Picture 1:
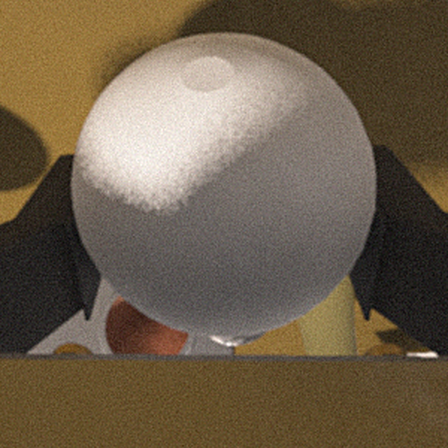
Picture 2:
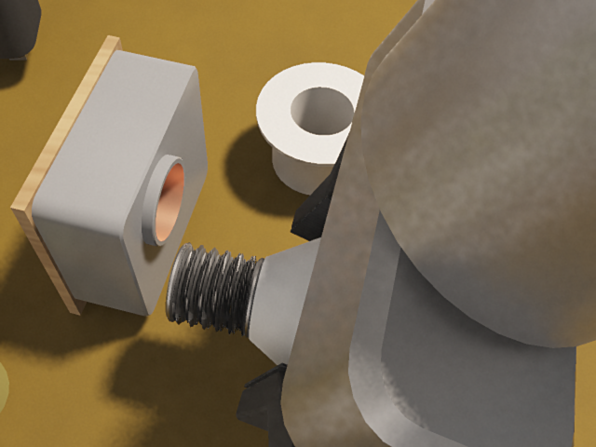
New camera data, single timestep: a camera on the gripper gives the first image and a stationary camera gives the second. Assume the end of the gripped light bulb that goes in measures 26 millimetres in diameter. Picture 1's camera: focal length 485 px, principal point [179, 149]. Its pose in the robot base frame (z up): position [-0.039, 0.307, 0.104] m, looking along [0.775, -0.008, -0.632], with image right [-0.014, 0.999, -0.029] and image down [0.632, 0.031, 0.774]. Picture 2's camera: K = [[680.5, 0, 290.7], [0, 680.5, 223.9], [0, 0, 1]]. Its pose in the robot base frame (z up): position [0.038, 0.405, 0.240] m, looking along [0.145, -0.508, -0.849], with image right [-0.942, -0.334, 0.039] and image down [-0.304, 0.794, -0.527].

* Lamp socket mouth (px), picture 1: [147, 323]
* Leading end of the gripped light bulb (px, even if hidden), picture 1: [233, 301]
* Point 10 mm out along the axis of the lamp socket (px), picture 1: [143, 311]
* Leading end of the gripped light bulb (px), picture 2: [177, 281]
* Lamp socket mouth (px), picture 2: [170, 202]
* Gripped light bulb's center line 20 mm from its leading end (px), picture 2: [239, 294]
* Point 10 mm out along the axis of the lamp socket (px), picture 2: [199, 208]
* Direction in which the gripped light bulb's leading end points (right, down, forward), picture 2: [-0.98, -0.19, 0.07]
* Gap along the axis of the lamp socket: 11 mm
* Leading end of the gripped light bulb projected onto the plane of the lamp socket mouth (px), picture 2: [143, 273]
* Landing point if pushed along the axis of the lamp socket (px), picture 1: [233, 315]
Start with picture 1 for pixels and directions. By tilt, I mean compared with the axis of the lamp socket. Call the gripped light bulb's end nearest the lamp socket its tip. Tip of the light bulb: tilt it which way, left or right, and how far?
3° to the left
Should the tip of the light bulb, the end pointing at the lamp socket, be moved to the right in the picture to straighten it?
No
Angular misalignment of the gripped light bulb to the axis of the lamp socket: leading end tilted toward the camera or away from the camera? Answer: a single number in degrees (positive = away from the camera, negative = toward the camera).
-1
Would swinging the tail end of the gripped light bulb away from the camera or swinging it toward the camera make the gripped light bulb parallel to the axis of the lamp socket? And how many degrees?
1° toward
